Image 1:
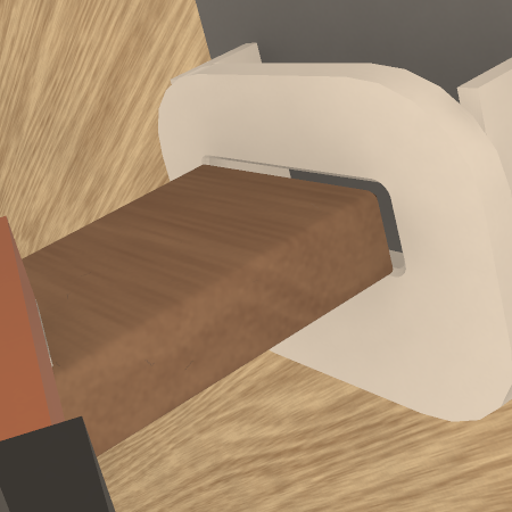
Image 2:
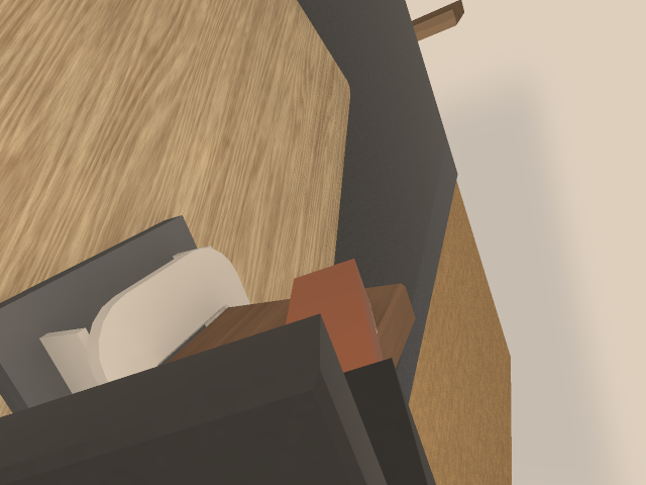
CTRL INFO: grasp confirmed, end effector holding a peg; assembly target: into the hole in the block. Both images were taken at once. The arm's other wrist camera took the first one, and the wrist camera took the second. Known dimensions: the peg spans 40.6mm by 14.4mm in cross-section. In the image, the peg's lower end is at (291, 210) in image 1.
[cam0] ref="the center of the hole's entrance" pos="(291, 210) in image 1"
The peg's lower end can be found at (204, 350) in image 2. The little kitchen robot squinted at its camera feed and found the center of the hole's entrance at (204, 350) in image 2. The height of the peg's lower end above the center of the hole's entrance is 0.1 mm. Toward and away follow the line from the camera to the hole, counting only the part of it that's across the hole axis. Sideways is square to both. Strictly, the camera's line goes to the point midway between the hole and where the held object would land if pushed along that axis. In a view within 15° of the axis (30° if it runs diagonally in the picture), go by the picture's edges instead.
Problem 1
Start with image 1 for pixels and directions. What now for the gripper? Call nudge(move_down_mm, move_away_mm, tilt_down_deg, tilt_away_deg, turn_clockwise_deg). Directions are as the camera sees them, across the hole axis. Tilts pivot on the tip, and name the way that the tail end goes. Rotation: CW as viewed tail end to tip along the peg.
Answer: nudge(-0.1, 0.0, 0, 0, 0)
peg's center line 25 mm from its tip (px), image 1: (179, 274)
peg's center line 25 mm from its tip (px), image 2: (256, 346)
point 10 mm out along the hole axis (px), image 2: (224, 349)
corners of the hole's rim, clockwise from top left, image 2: (156, 368), (227, 305), (241, 336), (175, 405)
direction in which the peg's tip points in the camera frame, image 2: [-0.86, 0.18, 0.48]
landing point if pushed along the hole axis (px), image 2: (203, 350)
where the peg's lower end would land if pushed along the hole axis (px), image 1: (292, 210)
